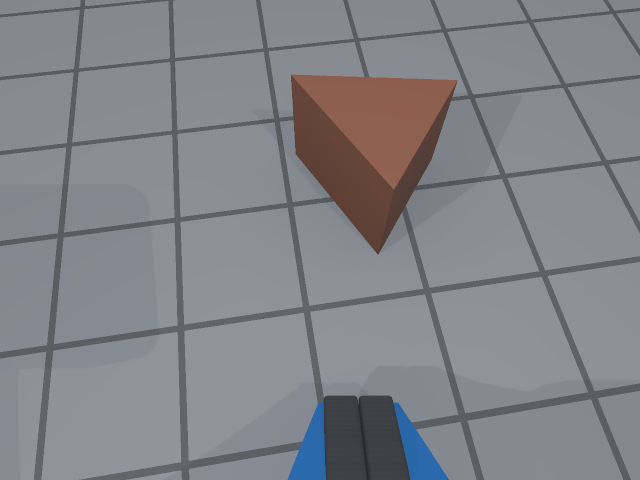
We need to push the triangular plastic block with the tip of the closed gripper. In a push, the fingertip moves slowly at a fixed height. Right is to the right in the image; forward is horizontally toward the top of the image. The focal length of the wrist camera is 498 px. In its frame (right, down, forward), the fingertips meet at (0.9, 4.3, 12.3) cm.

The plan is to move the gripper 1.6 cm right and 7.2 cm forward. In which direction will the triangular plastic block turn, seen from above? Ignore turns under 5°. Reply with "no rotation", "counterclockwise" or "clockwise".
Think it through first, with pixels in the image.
The push goes from (357, 413) to (400, 174).
In the image, it goes mostly up.
The center of mass is at (373, 153). Projected to the push's height, it's at (371, 167).
The push's line passes right of the center of mass.
Pushing up, right of the center of mass, turns it counterclockwise.
Answer: counterclockwise

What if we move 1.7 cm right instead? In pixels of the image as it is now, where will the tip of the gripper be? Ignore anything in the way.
(425, 413)

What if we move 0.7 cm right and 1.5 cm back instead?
(390, 479)
